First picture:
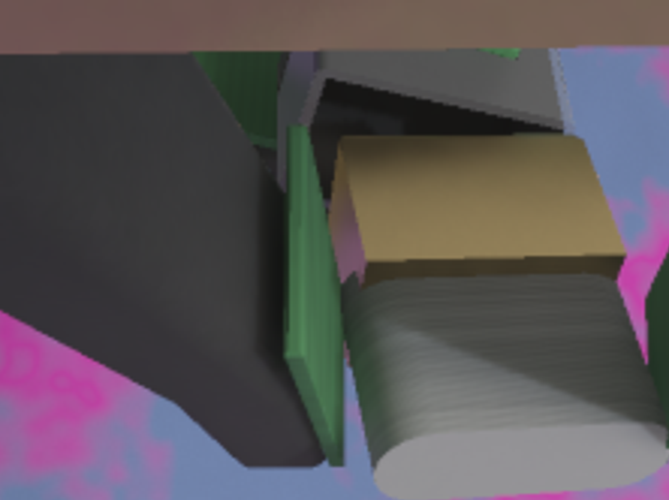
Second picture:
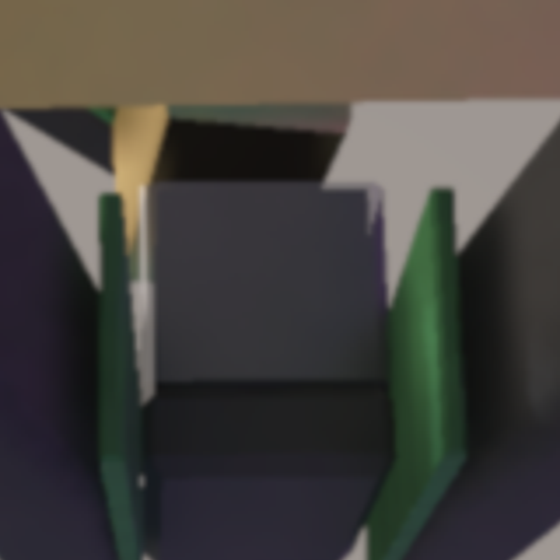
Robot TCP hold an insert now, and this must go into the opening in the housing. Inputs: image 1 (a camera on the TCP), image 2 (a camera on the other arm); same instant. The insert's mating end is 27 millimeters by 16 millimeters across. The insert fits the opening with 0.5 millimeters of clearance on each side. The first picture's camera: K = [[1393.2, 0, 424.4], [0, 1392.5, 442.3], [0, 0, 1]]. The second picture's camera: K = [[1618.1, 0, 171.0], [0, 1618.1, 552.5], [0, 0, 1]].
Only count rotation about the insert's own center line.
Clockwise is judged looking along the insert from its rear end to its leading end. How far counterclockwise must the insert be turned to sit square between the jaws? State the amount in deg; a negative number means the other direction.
10

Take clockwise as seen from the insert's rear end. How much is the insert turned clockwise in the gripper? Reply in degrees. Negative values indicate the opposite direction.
10
